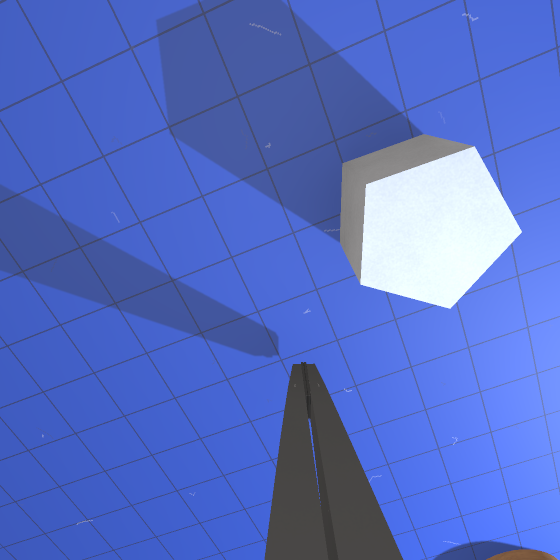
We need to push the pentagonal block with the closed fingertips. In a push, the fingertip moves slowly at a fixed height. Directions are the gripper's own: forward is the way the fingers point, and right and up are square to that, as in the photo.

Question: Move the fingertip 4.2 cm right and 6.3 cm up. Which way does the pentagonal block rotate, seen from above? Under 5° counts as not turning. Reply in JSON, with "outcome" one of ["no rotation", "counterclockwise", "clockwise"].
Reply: {"outcome": "counterclockwise"}

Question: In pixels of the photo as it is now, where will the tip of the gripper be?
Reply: (416, 229)

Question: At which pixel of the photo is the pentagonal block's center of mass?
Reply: (412, 216)

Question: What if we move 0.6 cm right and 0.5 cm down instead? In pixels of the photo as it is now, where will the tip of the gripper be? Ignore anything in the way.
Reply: (316, 382)

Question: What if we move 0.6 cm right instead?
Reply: (317, 372)

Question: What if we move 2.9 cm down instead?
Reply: (302, 426)
